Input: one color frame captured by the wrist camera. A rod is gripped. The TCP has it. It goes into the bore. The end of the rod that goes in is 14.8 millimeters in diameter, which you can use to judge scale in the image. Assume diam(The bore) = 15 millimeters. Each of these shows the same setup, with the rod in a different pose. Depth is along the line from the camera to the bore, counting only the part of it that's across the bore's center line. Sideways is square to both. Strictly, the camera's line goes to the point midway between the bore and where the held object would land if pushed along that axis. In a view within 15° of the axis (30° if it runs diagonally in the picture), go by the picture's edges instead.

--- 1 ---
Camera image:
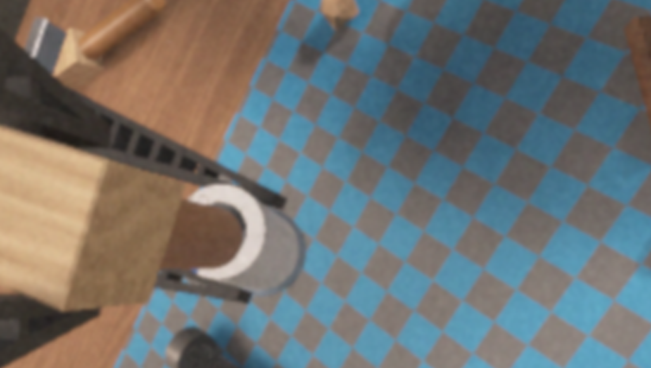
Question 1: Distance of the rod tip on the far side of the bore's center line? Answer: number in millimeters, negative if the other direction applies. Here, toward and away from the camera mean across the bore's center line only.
-2.6
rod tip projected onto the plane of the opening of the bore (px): (223, 242)

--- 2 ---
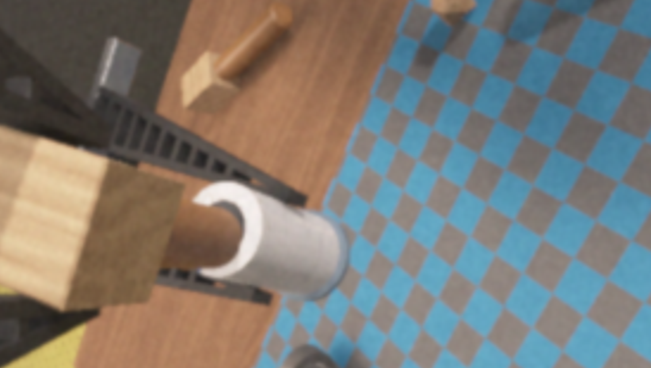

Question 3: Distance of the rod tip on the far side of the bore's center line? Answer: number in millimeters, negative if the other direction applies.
-3.3
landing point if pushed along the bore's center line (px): (227, 242)

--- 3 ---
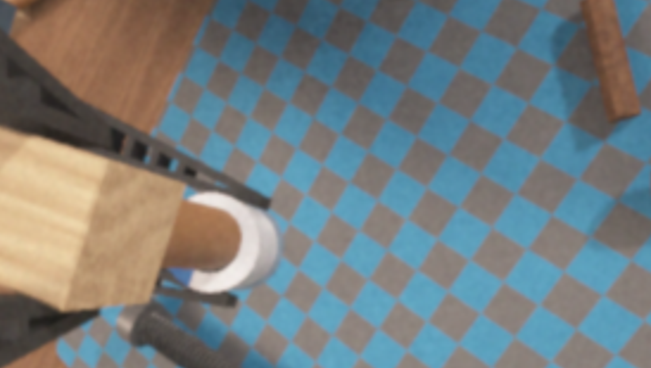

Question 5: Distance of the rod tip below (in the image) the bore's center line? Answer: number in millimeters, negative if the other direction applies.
-1.0
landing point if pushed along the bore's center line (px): (214, 238)

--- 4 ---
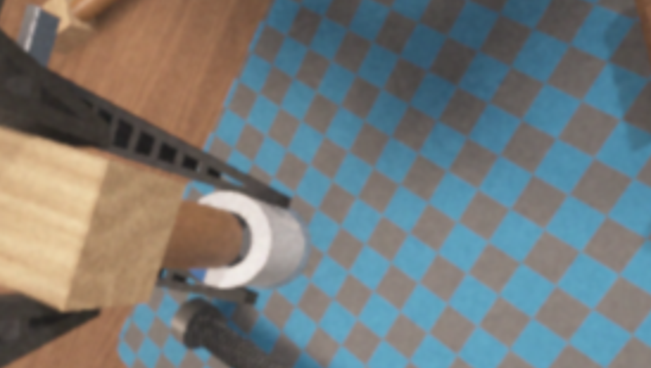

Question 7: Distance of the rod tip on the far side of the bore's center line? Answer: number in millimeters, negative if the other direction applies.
0.0
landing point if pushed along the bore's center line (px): (223, 239)

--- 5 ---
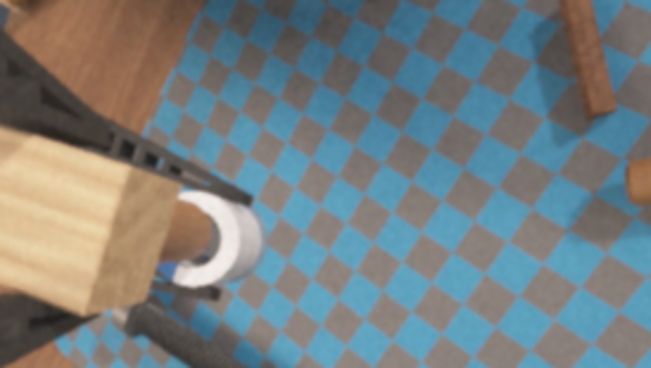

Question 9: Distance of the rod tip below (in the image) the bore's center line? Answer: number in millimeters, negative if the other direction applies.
-1.8
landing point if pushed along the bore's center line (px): (189, 231)

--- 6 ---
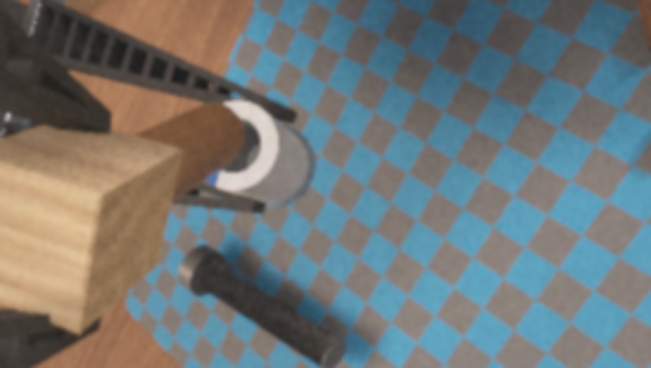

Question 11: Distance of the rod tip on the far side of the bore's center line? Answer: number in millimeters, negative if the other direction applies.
-3.4
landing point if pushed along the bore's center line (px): (245, 149)
